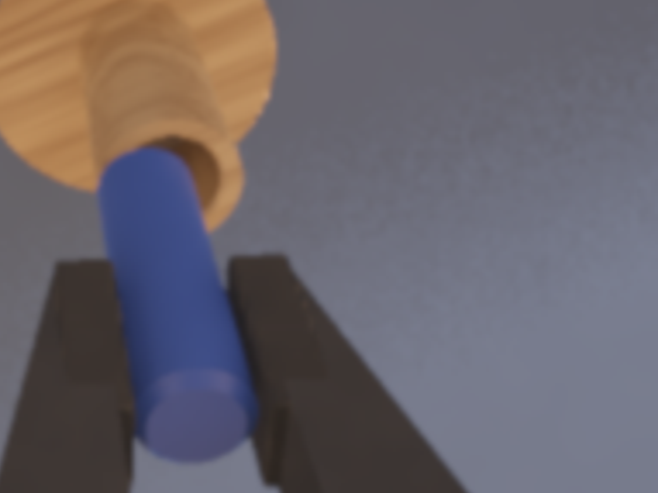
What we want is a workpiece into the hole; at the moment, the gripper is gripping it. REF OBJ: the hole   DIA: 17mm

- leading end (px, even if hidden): [143, 184]
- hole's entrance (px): [169, 184]
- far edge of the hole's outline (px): [178, 225]
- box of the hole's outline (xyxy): [117, 138, 221, 227]
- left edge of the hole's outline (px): [118, 195]
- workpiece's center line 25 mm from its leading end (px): [163, 277]
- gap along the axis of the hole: 4 mm
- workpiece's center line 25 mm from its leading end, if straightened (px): [163, 277]
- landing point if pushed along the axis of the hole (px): [140, 171]
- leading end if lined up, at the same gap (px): [172, 197]

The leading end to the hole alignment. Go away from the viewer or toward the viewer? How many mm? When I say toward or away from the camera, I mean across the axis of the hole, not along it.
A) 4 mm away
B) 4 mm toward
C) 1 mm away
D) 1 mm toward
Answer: A

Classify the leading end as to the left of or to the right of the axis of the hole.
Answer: left

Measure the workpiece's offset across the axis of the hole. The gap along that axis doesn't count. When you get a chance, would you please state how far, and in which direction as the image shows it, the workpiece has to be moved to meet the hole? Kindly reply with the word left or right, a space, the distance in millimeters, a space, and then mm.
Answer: right 4 mm
